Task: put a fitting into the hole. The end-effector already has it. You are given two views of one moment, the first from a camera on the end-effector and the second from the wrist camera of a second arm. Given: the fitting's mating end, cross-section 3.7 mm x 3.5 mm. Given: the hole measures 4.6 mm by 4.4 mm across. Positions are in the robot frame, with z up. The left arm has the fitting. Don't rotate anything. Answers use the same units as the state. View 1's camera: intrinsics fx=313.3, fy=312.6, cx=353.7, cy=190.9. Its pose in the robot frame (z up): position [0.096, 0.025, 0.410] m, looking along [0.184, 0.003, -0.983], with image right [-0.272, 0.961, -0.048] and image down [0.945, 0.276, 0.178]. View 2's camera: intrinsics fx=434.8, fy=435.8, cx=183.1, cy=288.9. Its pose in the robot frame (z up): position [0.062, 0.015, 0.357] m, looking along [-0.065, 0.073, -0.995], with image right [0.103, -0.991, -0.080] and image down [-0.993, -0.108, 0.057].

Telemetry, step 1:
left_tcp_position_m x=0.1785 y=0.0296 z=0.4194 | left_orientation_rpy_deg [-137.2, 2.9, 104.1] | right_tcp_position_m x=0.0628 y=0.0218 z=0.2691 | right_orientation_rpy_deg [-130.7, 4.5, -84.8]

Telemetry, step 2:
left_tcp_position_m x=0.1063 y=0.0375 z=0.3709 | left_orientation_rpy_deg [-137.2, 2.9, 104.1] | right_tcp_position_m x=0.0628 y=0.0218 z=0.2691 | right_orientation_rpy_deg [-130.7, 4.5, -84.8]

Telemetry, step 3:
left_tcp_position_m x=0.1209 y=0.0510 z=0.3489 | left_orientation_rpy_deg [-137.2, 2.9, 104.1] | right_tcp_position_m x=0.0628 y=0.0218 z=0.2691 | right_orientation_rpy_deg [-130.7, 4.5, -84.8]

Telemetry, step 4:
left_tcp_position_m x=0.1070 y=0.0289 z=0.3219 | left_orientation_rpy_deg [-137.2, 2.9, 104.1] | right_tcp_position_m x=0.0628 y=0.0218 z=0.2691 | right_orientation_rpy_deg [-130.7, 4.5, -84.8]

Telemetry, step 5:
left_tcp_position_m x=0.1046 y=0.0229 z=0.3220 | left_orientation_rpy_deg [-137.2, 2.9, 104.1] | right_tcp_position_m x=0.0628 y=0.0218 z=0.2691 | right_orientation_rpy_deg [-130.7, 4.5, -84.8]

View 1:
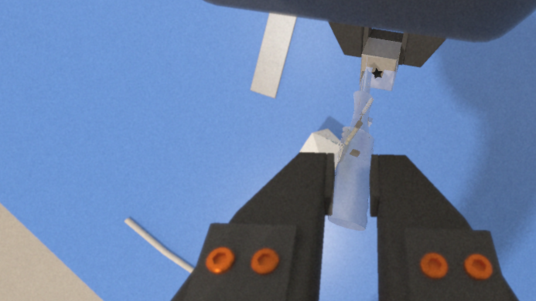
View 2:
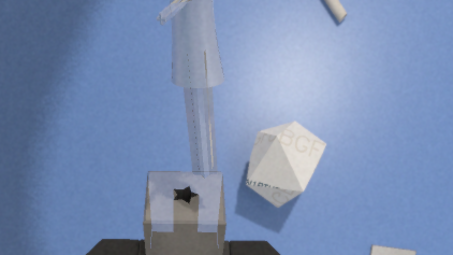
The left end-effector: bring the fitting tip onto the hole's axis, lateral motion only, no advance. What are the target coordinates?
x=0.1074 y=0.0264 z=0.3195
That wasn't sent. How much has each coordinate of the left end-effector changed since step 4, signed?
x=-0.0024 y=-0.0060 z=0.0001
